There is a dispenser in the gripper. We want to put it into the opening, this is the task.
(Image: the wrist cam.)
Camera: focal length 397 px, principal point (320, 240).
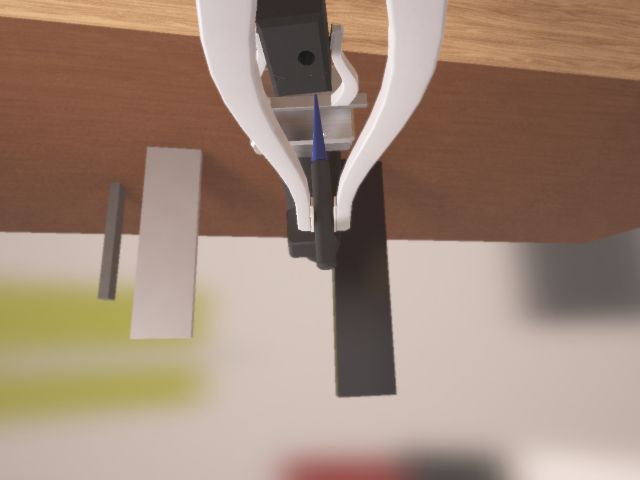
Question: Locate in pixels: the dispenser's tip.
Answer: (315, 94)
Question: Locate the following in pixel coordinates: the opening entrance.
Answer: (306, 58)
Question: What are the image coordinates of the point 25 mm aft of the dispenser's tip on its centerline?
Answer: (319, 146)
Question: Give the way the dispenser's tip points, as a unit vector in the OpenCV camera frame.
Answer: [-0.06, -0.95, 0.31]
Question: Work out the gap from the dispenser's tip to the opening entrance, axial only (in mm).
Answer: 25.6
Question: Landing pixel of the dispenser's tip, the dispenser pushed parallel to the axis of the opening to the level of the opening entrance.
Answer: (315, 54)
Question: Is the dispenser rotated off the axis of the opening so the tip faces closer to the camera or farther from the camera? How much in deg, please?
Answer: 10° closer
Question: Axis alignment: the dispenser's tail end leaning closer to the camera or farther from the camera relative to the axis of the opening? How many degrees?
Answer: 10° farther
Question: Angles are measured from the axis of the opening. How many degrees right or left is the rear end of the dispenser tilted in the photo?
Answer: 3° right.
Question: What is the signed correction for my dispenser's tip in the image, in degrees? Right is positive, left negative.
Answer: 3°
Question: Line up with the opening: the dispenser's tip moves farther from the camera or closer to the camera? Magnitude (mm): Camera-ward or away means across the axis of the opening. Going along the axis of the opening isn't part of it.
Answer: 1.8 mm farther
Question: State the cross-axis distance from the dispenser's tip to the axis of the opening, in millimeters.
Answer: 4.5
